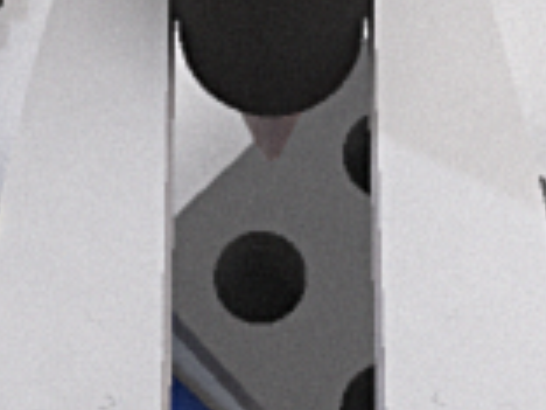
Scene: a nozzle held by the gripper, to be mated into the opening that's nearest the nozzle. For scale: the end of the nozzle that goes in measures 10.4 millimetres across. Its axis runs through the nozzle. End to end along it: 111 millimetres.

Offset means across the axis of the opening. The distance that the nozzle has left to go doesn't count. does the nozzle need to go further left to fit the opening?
yes
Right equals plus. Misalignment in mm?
1.6 mm
